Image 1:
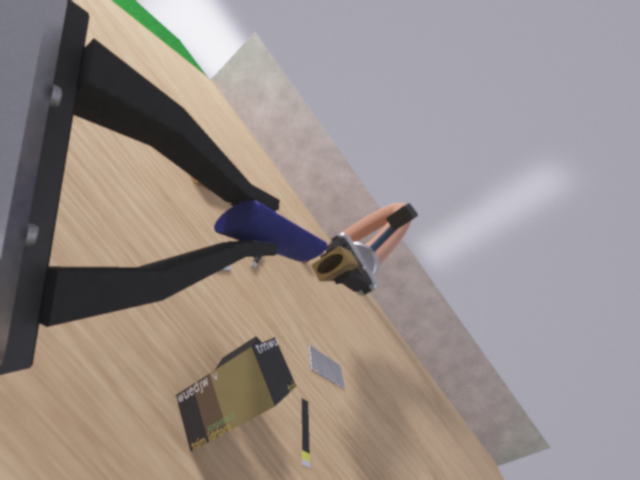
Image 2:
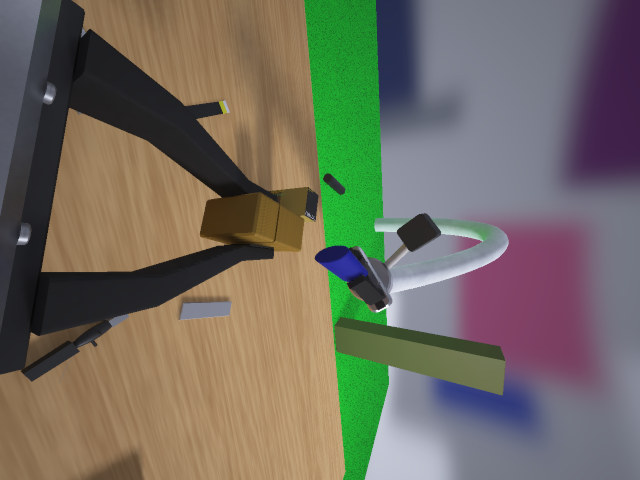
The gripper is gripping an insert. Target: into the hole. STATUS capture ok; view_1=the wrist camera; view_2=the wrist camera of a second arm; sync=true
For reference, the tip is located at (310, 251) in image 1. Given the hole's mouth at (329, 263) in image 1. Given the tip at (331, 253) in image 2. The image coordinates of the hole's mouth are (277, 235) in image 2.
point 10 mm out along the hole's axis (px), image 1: (326, 263)
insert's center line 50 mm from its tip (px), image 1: (268, 232)
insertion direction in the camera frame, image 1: [0.39, 0.17, 0.90]
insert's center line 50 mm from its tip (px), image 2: (347, 268)
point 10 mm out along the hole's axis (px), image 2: (286, 239)
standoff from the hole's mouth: 67 mm
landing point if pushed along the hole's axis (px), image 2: (289, 235)
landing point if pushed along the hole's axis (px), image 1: (336, 259)
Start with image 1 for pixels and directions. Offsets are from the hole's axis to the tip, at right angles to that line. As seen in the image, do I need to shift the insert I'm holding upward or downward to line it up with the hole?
downward
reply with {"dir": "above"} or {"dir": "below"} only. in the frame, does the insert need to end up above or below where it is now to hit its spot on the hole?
{"dir": "below"}
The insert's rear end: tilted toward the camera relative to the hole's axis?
no
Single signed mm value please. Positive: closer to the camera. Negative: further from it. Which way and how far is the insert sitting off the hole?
6
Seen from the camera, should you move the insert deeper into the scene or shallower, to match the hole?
Deeper
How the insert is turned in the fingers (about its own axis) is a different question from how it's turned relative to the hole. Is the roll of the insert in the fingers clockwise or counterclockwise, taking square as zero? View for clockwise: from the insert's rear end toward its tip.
counterclockwise
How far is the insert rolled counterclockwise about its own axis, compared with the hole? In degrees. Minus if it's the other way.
-15
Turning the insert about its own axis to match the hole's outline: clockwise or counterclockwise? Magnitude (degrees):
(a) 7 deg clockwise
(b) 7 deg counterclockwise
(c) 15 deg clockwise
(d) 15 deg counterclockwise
d
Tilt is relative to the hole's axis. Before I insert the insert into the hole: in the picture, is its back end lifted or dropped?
Lifted
